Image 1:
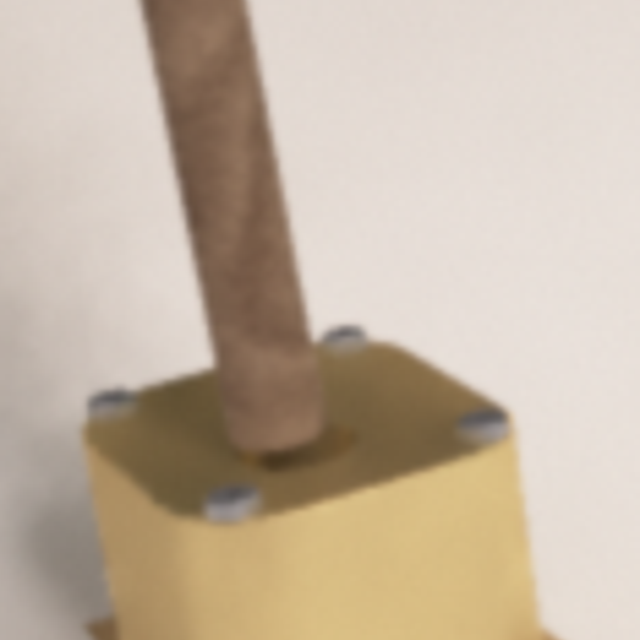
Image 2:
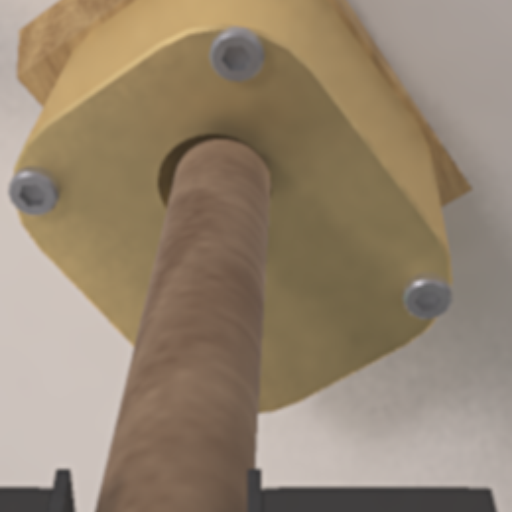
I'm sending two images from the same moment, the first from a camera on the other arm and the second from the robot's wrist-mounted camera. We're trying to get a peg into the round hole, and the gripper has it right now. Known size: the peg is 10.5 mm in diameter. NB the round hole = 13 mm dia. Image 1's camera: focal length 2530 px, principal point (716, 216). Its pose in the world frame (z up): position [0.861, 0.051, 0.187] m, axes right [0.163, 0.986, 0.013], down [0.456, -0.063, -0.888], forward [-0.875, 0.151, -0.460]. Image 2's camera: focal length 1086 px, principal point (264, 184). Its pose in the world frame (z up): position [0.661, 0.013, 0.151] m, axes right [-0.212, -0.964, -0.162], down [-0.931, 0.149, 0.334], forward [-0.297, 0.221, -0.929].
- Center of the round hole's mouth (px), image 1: (297, 446)
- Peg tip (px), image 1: (278, 429)
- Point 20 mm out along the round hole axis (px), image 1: (270, 273)
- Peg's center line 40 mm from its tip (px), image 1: (209, 78)
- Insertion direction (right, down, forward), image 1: [0.09, 0.95, 0.30]
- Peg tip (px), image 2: (222, 183)
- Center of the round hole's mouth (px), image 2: (214, 185)
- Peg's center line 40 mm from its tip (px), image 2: (189, 409)
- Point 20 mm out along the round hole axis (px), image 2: (197, 286)
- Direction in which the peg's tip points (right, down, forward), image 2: [0.03, -0.43, 0.90]
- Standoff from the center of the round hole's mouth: 2.9 mm
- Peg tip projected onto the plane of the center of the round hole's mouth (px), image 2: (224, 171)
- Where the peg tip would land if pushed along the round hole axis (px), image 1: (282, 453)
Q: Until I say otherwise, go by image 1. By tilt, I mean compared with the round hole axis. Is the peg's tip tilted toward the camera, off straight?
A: No.
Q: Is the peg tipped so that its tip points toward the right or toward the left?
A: Its tip points toward the right.
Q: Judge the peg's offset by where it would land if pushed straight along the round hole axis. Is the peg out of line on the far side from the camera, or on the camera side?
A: On the camera side, 1.5 mm.
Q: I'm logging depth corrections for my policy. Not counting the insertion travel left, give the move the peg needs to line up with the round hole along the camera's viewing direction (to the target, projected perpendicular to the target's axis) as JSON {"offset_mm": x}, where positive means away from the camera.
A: {"offset_mm": 1.5}
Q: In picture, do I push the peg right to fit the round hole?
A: Yes
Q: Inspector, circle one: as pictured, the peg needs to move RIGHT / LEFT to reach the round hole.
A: Right
